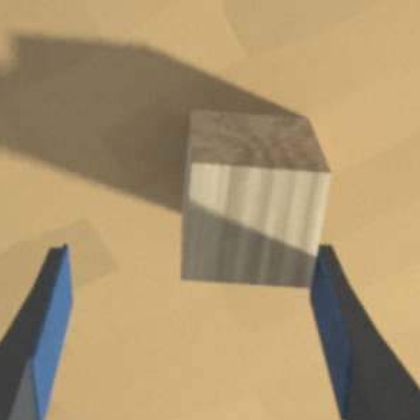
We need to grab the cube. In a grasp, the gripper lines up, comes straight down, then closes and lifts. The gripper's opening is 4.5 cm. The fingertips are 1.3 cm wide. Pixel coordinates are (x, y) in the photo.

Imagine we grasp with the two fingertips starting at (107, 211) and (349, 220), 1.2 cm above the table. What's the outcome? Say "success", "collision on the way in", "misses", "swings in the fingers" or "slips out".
success
